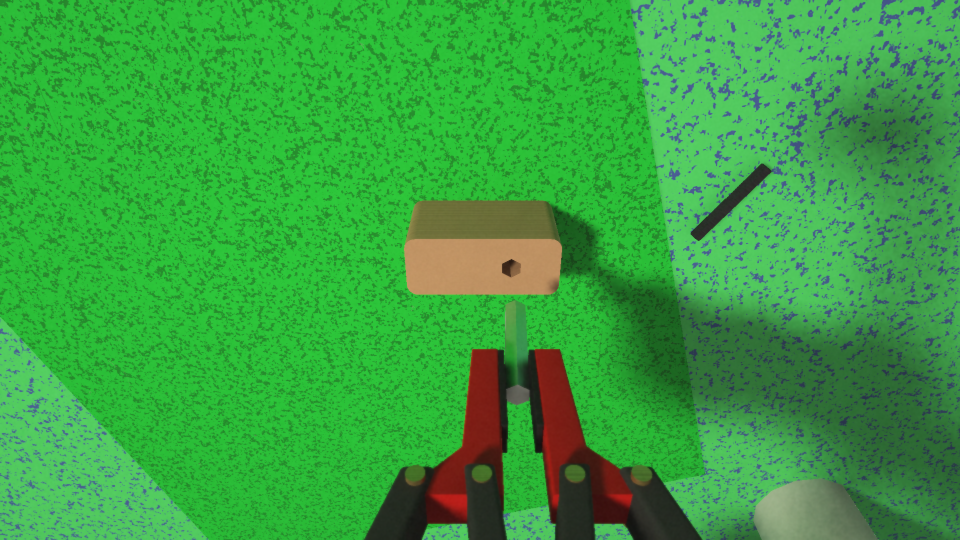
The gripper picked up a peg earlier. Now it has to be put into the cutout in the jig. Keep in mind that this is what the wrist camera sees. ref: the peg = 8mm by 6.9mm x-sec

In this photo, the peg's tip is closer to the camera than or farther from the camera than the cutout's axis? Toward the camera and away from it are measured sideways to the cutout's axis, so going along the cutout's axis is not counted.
Closer

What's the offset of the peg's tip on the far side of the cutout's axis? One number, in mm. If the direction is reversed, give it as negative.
-2.8

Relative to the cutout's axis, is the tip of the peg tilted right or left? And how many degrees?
2 degrees right

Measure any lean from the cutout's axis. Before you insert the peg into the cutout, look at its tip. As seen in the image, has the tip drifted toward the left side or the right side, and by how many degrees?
The right side, 2 degrees
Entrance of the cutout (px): (511, 268)
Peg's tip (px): (515, 309)
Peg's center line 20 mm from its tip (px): (516, 345)
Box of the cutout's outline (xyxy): [501, 259, 520, 277]
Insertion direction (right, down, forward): [0.00, -0.52, 0.86]
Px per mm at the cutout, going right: 2.5
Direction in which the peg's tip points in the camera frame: [0.04, -0.52, 0.85]
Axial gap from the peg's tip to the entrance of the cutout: 32.4 mm
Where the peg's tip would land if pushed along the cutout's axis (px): (510, 262)
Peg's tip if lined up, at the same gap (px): (515, 315)
